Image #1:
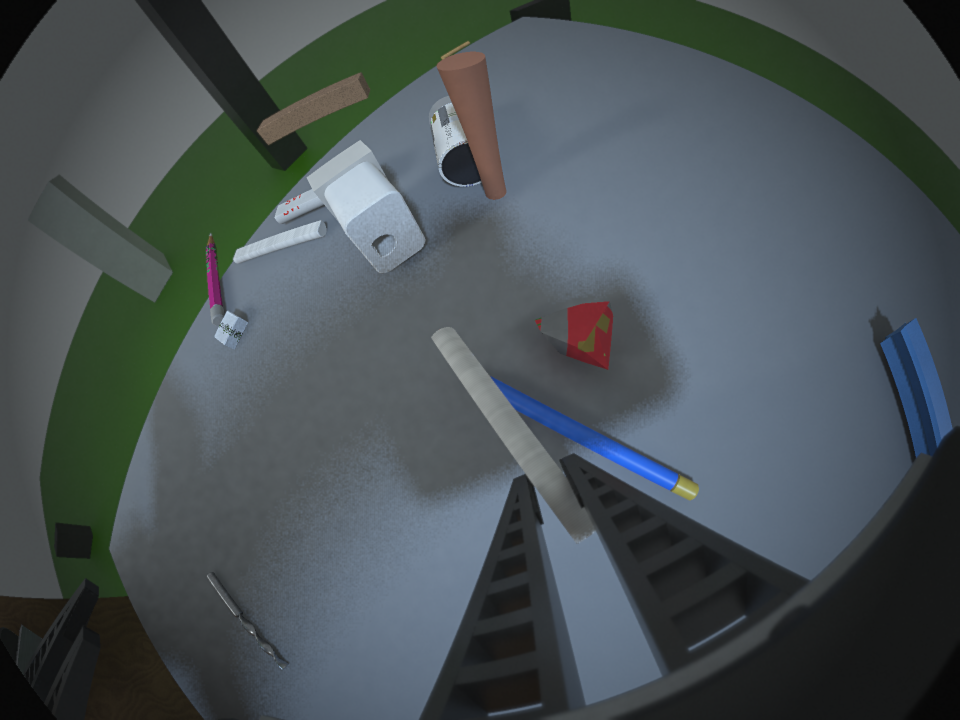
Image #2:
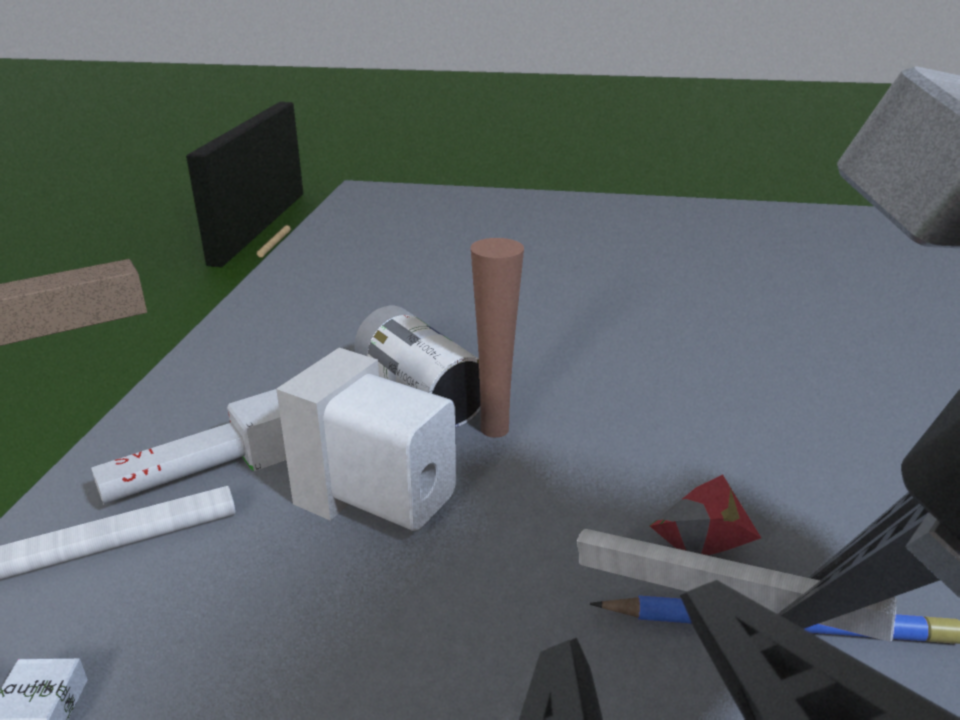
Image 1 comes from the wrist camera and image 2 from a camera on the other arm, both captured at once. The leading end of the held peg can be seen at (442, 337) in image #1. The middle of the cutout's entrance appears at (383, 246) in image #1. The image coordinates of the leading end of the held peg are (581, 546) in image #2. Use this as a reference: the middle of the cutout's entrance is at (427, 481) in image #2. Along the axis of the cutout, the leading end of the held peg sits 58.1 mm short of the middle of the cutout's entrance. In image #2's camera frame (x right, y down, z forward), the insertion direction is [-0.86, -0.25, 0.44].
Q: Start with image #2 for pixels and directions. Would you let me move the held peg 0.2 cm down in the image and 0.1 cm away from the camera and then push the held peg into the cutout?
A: No. That move goes the wrong way. Tilt the held peg's back end 7 degrees down in the image and 6 degrees away from the camera, pivoting on its tip. Shift the held peg 0.2 cm up in the image and 0.1 cm away from the camera. Then guide it straight in.
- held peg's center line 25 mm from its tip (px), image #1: (476, 385)
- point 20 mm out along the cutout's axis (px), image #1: (401, 272)
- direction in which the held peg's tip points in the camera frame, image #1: [-0.52, -0.68, 0.52]
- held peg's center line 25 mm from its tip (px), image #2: (661, 565)
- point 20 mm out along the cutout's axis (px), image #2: (477, 501)
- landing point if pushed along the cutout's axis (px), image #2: (424, 485)
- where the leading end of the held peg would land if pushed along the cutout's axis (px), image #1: (381, 249)

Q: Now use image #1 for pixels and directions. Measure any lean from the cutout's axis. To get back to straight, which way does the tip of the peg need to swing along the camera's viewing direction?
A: Toward the camera
